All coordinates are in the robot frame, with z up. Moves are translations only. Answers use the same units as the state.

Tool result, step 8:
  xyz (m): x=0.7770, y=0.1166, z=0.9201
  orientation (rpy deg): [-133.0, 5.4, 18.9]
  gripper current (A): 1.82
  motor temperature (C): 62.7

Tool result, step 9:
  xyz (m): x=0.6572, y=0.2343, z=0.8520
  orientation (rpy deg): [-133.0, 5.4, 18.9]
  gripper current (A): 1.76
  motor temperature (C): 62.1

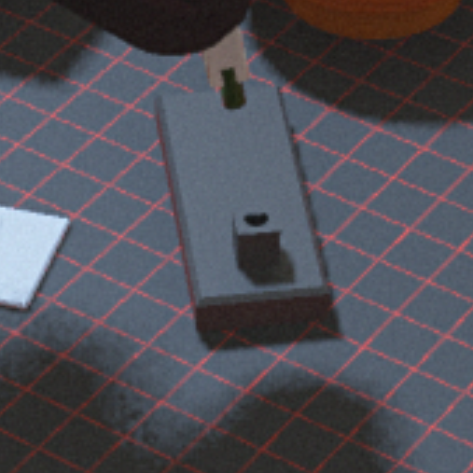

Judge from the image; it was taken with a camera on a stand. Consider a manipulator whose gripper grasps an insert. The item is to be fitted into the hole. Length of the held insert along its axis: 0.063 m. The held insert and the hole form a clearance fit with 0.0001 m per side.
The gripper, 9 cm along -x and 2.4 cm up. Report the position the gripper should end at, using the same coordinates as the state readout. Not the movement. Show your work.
Now at x=0.6572, y=0.2343, z=0.8520
Move by x=-0.0900, y=0.0000, z=0.0240
x: 0.6572 - 0.0900 = 0.5672
y: 0.2343 + 0.0000 = 0.2343
z: 0.8520 + 0.0240 = 0.8760
=> x=0.5672, y=0.2343, z=0.8760
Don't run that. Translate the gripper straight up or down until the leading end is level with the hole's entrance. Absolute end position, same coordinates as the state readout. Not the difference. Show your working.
Now at x=0.6572, y=0.2343, z=0.8520
Move by x=0.0000, y=0.0000, z=-0.0233
x: 0.6572 + 0.0000 = 0.6572
y: 0.2343 + 0.0000 = 0.2343
z: 0.8520 - 0.0233 = 0.8287
=> x=0.6572, y=0.2343, z=0.8287
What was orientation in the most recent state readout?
[-133.0, 5.4, 18.9]
